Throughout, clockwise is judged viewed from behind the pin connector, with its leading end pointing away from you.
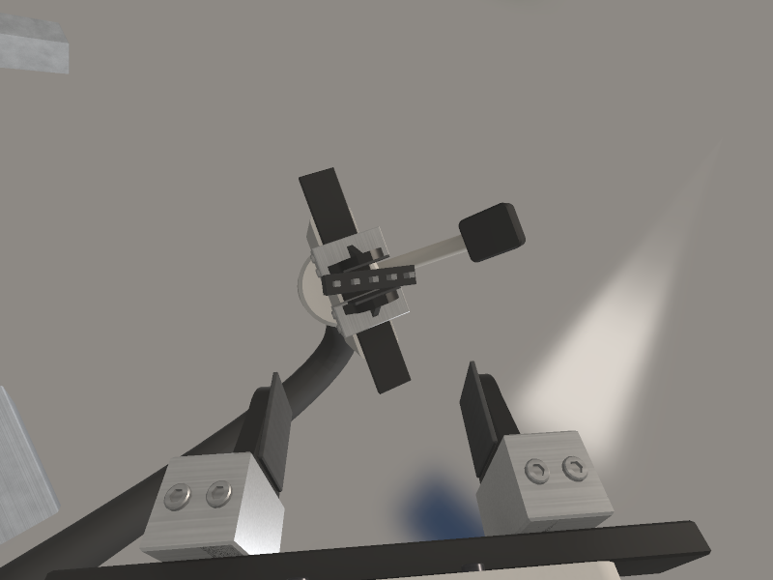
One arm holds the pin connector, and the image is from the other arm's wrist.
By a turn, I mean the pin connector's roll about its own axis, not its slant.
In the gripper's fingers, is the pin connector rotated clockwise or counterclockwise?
Counterclockwise
